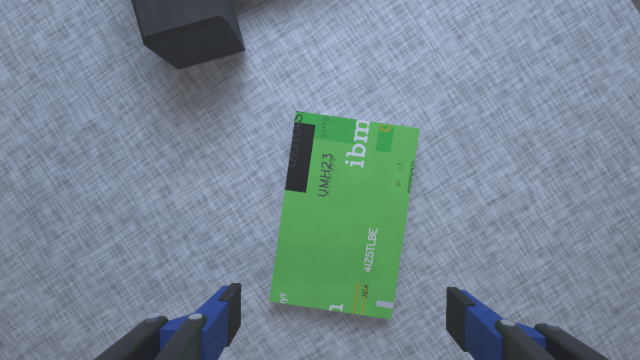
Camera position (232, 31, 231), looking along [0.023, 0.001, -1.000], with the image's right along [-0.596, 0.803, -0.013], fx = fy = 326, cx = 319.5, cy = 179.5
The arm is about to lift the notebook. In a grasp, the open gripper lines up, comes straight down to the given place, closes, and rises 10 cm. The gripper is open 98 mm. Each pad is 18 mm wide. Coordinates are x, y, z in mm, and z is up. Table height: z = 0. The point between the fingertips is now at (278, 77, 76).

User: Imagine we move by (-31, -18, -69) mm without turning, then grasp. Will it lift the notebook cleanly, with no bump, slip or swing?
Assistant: Yes.
